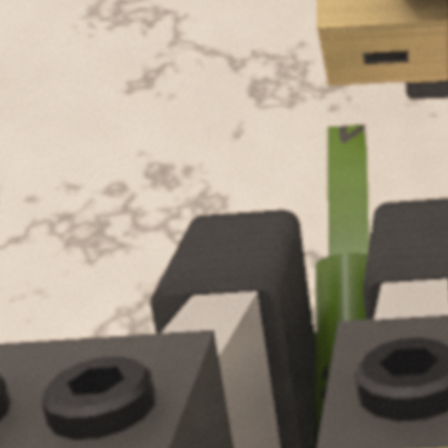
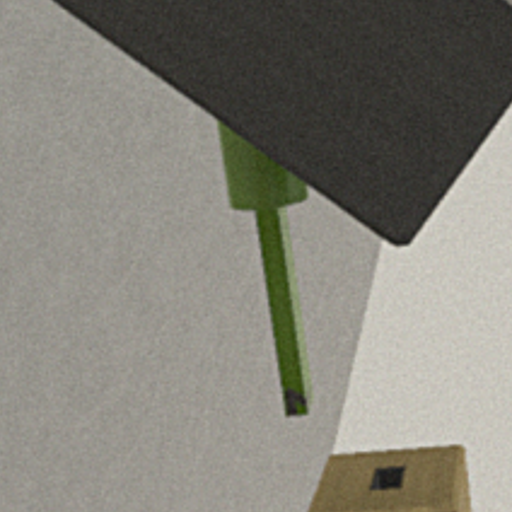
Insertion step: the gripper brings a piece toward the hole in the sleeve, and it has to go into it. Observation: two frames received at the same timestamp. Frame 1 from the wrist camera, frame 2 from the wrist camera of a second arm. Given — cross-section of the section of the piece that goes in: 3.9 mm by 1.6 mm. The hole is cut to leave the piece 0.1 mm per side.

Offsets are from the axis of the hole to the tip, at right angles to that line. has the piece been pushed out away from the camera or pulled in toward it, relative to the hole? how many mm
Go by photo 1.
pushed out away from the camera, 6.6 mm

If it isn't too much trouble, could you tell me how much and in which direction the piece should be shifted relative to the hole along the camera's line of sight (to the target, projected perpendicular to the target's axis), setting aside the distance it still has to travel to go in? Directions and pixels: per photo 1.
6.6 mm toward the camera
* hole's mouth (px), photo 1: (385, 57)
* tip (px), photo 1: (347, 128)
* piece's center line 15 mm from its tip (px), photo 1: (349, 264)
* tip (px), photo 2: (300, 408)
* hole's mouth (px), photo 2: (388, 477)
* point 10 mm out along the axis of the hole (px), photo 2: (370, 340)
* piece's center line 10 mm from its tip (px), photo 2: (280, 272)
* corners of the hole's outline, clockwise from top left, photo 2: (377, 468), (403, 466), (398, 487), (371, 489)
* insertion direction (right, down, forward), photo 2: [0.09, 0.93, 0.37]
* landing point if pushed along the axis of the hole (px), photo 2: (307, 462)
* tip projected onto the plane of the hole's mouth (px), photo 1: (346, 93)

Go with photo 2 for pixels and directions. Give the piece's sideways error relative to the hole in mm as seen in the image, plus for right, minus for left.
-5.5 mm
